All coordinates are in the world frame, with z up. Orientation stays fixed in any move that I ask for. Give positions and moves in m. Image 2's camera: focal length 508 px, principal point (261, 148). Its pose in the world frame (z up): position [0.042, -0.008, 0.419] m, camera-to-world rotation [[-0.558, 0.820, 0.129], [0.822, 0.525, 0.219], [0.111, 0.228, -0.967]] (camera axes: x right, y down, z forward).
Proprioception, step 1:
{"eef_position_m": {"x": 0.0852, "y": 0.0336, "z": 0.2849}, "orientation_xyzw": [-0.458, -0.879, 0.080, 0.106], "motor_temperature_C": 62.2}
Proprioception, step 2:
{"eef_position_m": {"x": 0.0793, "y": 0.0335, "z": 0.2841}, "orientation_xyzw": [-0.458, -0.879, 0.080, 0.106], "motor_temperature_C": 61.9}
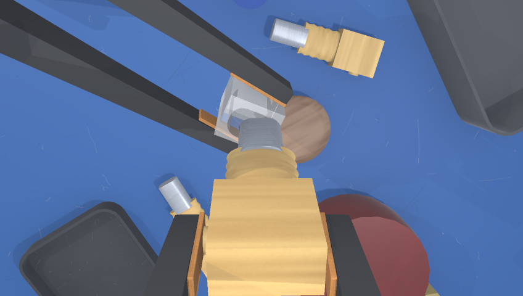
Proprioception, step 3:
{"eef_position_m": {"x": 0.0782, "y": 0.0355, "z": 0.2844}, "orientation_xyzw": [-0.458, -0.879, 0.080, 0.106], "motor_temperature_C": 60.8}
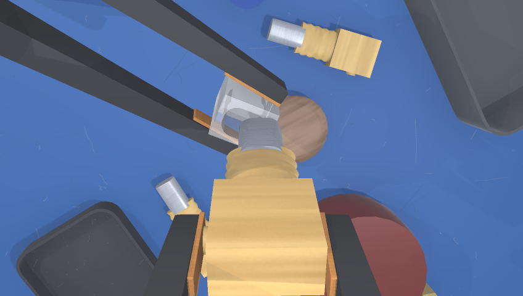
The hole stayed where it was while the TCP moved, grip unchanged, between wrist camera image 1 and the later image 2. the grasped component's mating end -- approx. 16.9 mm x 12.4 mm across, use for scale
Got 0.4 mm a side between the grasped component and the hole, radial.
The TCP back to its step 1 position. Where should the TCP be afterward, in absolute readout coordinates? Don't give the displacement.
{"x": 0.0852, "y": 0.0336, "z": 0.2849}

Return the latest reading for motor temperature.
60.8 C
